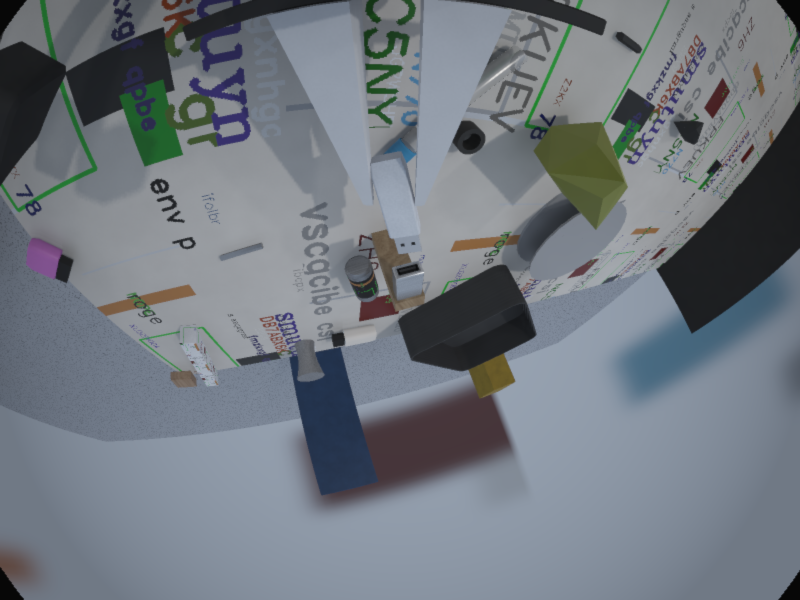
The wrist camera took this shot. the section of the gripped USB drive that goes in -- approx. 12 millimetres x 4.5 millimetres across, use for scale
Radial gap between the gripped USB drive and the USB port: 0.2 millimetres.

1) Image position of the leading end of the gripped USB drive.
(410, 250)
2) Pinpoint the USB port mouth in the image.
(408, 269)
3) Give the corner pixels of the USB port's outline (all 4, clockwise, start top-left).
(396, 268), (417, 263), (419, 270), (398, 275)
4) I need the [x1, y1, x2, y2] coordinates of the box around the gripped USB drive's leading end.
[398, 245, 422, 254]
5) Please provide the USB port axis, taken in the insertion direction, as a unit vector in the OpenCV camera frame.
[0.00, 0.47, 0.88]
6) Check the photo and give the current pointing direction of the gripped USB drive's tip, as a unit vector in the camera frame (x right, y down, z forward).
[0.21, 0.65, 0.73]
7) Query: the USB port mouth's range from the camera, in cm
16.7 cm
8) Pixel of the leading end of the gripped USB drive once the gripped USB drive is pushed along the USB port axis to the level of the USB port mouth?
(409, 269)
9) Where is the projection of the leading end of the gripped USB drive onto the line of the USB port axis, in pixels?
(408, 249)
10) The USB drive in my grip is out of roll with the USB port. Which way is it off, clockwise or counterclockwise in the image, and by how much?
Clockwise, by 18.5°.
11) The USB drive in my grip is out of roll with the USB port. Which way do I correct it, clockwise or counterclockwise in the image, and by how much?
Counterclockwise, by 18.5°.
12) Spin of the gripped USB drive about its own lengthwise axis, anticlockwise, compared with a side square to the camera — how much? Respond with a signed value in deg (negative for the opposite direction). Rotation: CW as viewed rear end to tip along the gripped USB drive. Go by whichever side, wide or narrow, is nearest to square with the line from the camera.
-10.3
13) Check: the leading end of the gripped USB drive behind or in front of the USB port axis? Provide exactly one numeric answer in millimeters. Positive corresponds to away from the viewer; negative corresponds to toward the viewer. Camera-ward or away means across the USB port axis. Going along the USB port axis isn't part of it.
0
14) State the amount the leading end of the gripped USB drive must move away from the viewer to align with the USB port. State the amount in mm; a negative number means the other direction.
0
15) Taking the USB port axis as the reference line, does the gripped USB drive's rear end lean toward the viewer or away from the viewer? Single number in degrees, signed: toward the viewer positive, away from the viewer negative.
-13.4
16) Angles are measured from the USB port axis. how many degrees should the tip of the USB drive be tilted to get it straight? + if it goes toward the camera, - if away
-13.4°
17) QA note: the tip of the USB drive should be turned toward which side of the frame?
Left
